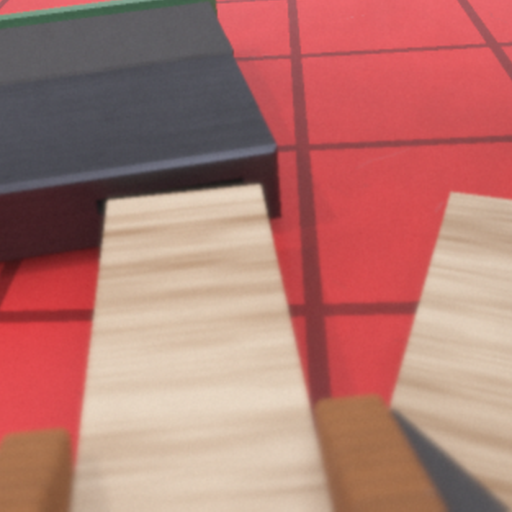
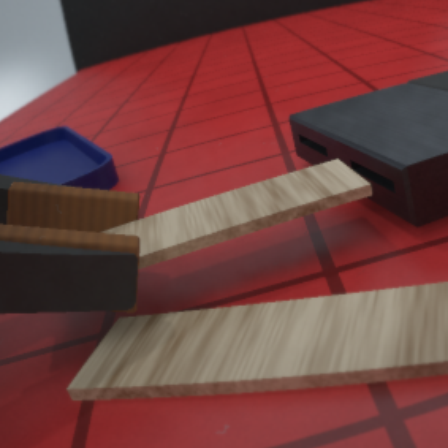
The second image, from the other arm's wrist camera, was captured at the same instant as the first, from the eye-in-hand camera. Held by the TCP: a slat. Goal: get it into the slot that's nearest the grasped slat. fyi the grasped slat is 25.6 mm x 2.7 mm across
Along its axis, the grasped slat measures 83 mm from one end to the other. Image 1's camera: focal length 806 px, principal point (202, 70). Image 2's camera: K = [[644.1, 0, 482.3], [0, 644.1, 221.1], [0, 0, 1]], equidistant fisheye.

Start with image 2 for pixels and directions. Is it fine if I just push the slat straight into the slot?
Not yet. Swing the slat's rear end 5° towards the camera, pivoting on its tip. Shift the slat 1.3 mm down in the image and 2.6 mm away from the camera. Then slide it straight in.
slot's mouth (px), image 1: (171, 196)
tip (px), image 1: (184, 199)
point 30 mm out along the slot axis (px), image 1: (193, 305)
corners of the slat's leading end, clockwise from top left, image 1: (107, 200), (260, 184), (261, 197), (110, 213)
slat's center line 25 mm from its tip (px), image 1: (189, 293)
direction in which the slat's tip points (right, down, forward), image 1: [-0.05, -0.38, 0.92]
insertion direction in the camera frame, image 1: [-0.14, -0.37, 0.92]
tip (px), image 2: (354, 175)
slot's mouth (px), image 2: (371, 175)
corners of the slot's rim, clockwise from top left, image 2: (350, 159), (393, 181), (395, 193), (352, 170)
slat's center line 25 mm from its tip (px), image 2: (257, 204)
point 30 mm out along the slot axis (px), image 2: (259, 213)
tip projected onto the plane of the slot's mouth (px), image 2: (373, 169)
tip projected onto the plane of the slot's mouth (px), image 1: (181, 183)
